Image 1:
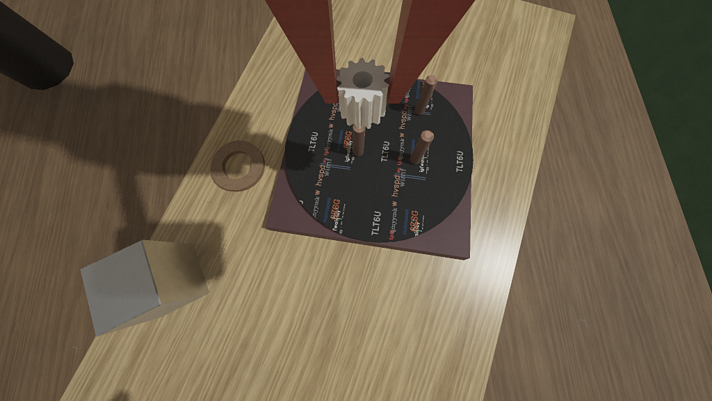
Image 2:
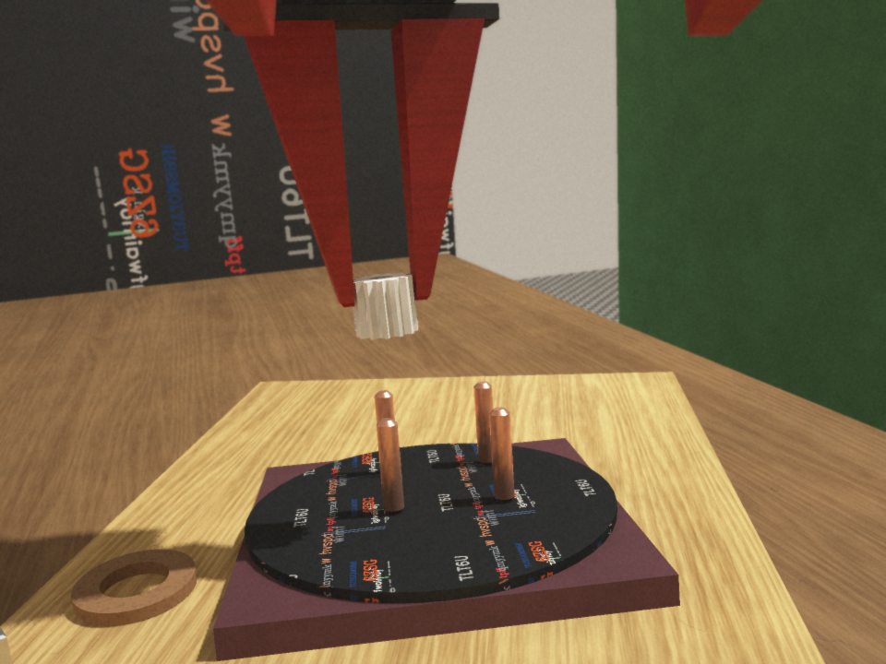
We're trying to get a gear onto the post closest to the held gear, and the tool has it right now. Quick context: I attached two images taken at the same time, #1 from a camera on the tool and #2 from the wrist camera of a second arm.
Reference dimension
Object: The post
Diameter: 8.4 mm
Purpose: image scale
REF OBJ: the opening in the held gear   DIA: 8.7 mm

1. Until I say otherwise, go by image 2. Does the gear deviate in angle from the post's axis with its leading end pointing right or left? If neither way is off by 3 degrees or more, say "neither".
neither
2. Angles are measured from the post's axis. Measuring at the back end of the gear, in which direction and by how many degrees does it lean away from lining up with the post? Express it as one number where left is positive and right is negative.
+2°
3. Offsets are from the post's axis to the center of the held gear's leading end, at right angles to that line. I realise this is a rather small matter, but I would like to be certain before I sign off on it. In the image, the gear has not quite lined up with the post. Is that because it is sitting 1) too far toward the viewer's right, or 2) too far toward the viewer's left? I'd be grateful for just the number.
1
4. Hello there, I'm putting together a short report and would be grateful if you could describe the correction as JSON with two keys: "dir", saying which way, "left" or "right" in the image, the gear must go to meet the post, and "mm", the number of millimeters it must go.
{"dir": "left", "mm": 3.2}
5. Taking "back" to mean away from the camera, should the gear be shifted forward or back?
back
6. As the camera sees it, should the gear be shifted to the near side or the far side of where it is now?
the far side
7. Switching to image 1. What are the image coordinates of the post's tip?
(359,125)
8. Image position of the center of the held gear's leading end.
(362,109)
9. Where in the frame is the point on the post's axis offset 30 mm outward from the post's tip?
(360,94)
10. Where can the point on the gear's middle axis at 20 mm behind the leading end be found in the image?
(362,80)
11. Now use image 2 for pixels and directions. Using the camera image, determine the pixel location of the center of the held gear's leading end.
(387,332)
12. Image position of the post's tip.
(386,419)
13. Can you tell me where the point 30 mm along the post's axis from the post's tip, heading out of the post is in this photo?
(380,345)
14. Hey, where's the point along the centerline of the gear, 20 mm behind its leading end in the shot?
(381,279)
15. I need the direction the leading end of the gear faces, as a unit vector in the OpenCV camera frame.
[0.10, 0.98, 0.19]
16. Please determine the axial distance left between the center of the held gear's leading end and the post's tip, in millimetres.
37.4 mm
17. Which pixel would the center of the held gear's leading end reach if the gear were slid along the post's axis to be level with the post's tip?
(395,429)
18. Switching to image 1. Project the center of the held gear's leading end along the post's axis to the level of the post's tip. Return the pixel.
(360,145)
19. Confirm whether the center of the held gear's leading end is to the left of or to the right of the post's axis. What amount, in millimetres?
right, 1.5 mm
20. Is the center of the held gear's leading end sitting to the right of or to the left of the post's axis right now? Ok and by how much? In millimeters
right, 1.5 mm
